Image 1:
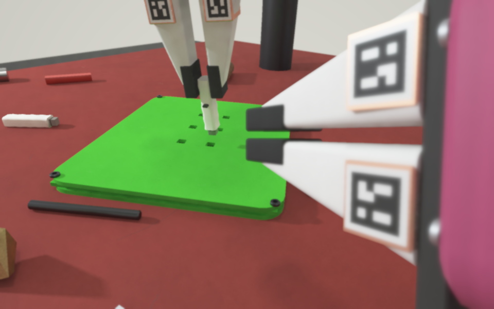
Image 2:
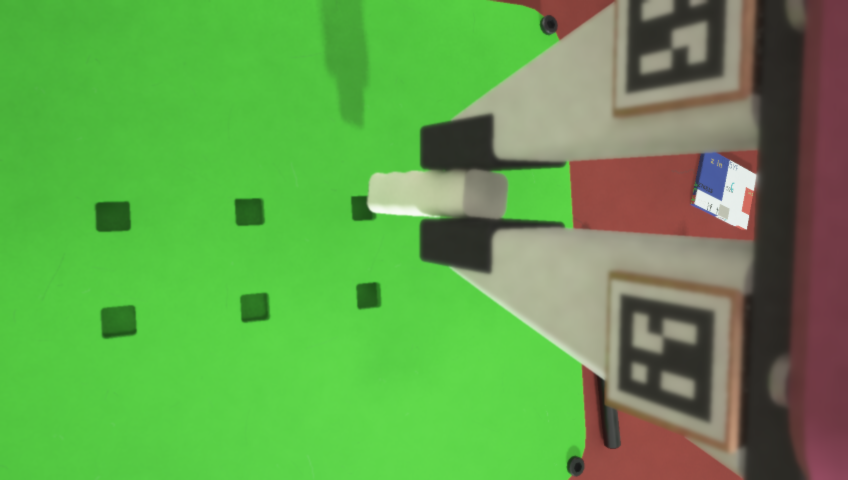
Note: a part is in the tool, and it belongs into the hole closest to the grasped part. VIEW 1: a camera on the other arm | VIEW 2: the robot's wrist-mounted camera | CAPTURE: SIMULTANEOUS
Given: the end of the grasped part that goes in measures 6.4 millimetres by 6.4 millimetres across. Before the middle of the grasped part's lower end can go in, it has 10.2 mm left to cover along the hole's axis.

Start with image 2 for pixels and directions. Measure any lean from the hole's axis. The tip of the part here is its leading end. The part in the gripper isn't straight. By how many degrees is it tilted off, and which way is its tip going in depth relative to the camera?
5°, tip toward the camera

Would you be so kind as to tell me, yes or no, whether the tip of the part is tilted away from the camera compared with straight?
No

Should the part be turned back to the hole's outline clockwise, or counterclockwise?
counterclockwise

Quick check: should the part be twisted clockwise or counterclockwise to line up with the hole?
counterclockwise
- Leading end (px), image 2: [378, 194]
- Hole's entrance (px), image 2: [363, 207]
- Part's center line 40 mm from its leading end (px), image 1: [206, 84]

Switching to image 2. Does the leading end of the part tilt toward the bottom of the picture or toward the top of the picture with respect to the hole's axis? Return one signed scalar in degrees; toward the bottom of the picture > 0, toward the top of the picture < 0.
-6
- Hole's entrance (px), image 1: [210, 144]
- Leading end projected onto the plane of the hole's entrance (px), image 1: [213, 145]
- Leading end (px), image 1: [213, 133]

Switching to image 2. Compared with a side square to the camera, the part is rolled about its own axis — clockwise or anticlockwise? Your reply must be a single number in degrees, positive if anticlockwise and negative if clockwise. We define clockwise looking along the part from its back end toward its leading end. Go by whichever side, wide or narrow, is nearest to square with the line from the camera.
-6

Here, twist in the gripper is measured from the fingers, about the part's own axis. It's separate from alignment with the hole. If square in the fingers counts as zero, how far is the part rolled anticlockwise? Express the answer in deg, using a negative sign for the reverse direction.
-6

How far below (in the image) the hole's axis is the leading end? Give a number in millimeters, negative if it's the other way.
-2.6

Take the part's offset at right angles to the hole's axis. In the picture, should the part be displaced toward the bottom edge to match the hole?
Yes

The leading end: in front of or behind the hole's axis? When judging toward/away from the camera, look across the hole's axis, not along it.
Behind
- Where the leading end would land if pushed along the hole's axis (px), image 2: [364, 197]
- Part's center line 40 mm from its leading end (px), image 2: [471, 194]
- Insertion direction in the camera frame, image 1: [-0.04, 0.88, 0.48]

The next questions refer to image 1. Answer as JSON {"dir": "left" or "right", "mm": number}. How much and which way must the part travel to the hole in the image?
{"dir": "left", "mm": 2.5}

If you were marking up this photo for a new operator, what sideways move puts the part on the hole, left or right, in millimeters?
Left, 2.5 mm

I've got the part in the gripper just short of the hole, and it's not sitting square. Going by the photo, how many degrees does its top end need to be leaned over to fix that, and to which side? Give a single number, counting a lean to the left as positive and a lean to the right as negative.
-7°
